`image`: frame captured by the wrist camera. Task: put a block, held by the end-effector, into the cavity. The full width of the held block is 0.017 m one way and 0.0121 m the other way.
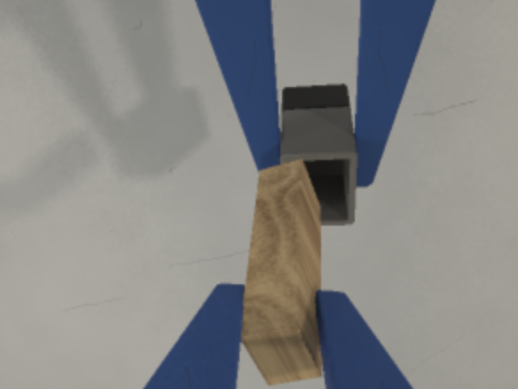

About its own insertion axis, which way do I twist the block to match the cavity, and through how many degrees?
Clockwise, through 16 degrees.

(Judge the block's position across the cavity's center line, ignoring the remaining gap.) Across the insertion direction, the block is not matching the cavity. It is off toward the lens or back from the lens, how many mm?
Toward the lens, 15.3 mm.

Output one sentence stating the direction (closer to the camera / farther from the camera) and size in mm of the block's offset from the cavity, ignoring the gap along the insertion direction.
The block is 15.3 mm closer to the camera.

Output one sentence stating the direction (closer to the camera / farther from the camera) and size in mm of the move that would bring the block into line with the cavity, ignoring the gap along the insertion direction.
Move it 15.3 mm farther from the camera.

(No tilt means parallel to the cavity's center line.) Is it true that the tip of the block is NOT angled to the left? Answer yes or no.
yes

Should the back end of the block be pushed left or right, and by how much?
Right, 2°

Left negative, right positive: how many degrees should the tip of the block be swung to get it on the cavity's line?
-2°

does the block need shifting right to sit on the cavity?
yes

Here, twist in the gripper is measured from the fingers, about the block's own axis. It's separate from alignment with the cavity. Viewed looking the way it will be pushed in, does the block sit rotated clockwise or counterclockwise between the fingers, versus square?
counterclockwise

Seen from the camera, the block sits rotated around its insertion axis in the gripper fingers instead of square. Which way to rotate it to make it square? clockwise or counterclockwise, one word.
clockwise
